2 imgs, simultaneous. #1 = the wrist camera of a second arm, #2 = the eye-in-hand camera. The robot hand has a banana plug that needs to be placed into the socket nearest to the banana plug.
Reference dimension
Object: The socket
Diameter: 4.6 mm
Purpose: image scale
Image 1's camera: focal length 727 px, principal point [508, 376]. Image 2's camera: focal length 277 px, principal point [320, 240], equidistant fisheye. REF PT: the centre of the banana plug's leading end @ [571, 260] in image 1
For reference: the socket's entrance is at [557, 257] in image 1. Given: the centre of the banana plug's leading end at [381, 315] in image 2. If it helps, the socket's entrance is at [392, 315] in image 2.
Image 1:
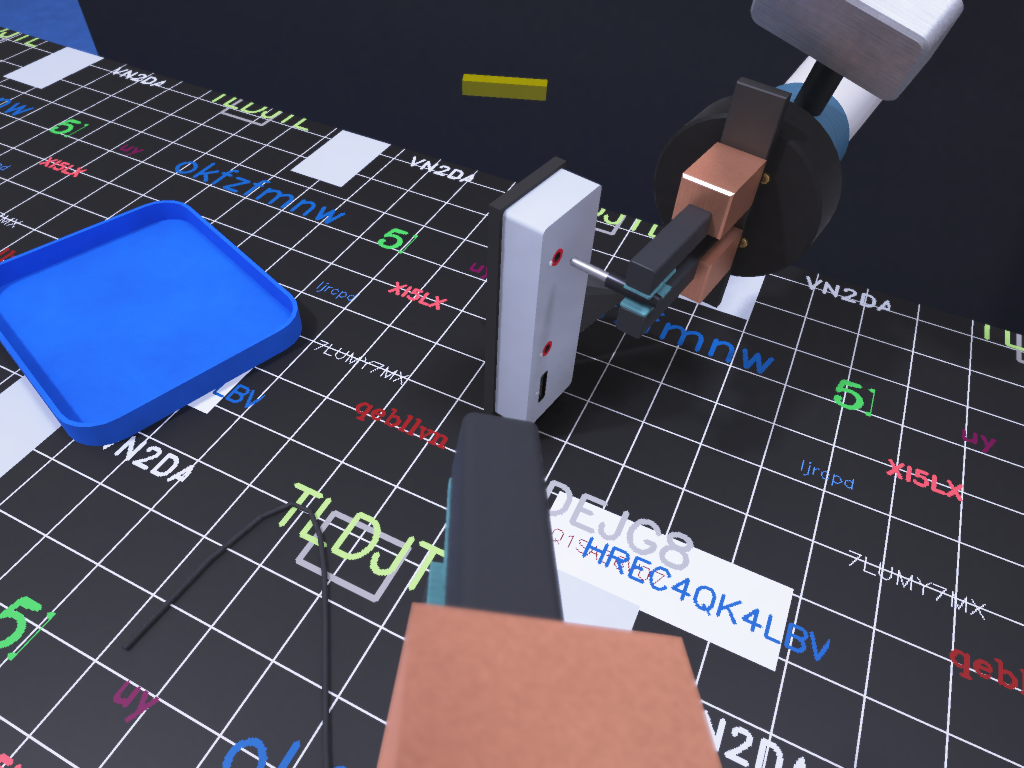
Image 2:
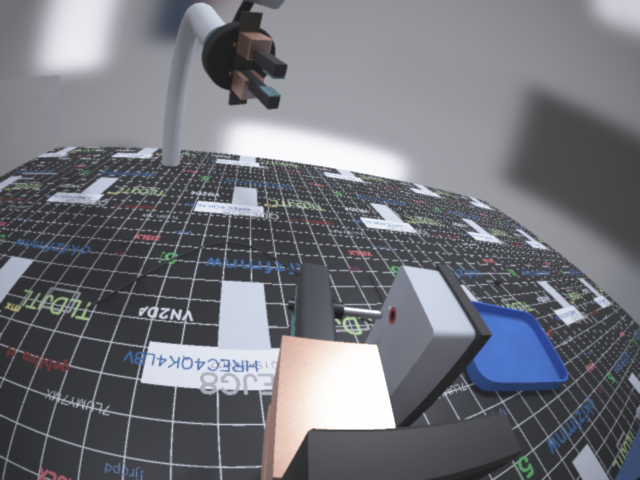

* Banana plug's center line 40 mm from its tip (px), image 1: [657, 301]
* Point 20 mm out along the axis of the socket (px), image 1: [598, 277]
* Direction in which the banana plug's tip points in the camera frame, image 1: [-0.80, -0.46, 0.38]
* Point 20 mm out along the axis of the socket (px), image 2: [350, 311]
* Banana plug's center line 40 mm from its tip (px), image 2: [289, 303]
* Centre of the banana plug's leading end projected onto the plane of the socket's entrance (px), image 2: [393, 316]
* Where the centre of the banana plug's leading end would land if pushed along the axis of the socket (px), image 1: [559, 254]
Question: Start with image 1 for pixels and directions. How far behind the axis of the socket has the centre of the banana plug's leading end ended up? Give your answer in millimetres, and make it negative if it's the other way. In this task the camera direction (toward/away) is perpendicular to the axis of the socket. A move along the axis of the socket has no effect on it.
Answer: 0.4
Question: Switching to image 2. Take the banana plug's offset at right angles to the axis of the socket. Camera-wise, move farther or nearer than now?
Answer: Farther
